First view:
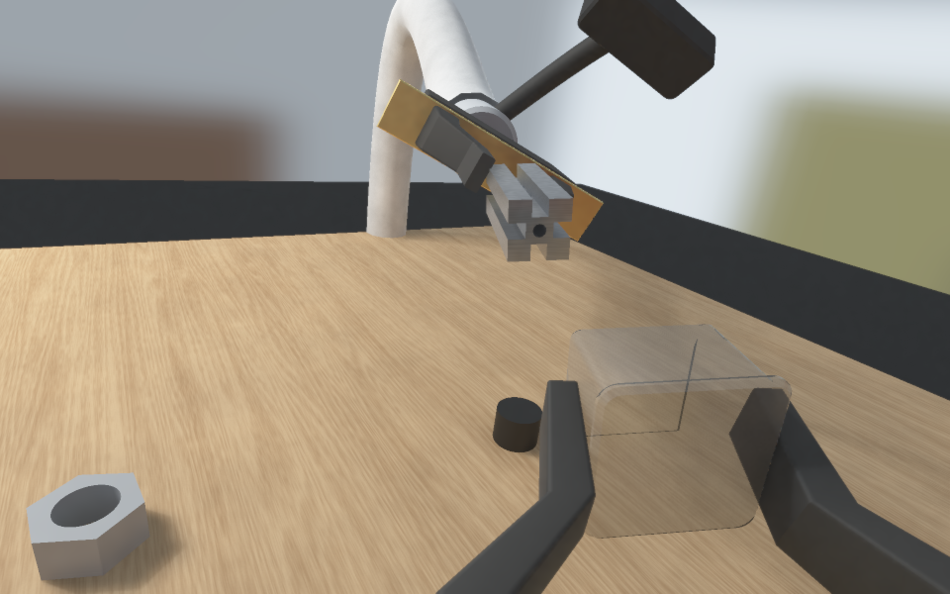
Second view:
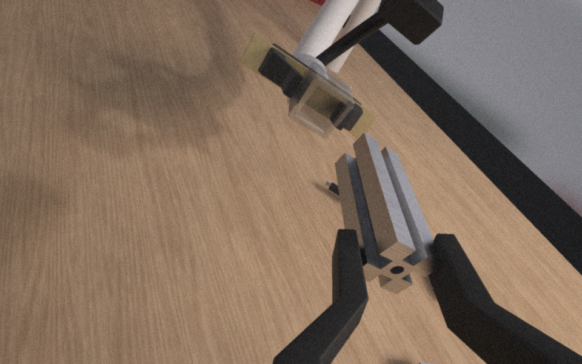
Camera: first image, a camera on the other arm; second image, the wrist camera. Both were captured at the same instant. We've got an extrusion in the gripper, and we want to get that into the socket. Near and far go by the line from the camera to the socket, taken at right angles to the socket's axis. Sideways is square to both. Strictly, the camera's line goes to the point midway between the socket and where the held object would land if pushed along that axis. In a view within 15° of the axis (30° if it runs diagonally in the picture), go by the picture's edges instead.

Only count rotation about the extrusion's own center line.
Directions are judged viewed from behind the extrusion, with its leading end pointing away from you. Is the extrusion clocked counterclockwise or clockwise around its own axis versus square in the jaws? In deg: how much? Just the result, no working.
31° clockwise
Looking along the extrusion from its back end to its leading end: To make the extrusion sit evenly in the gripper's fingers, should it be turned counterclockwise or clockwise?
counterclockwise
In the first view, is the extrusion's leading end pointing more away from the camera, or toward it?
toward
